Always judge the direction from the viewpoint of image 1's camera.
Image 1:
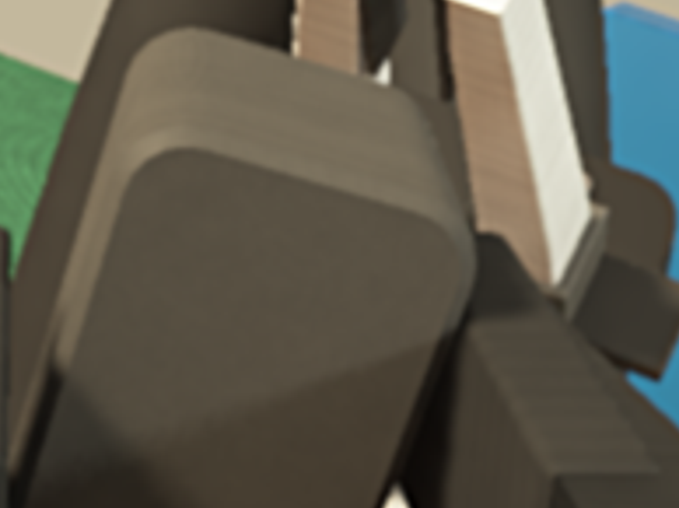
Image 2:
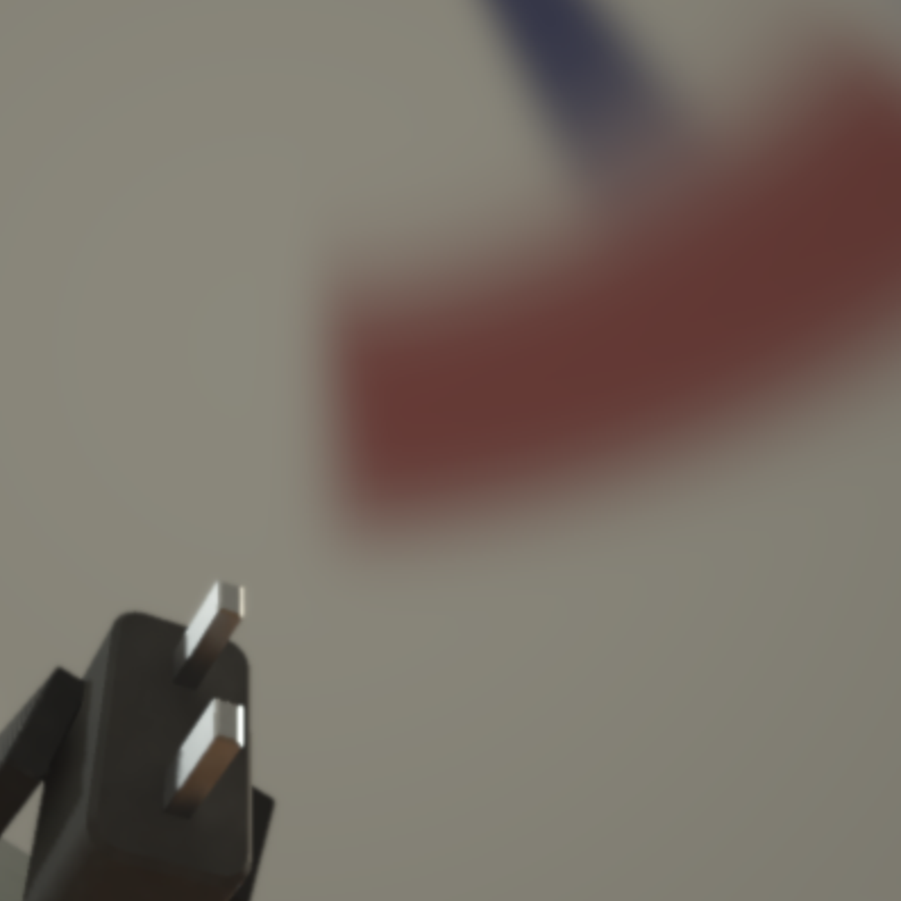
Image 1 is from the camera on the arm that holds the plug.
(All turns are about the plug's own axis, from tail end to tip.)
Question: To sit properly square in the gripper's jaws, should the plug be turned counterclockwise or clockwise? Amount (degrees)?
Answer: counterclockwise, 15°

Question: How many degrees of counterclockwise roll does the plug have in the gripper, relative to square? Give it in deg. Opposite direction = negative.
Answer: -15
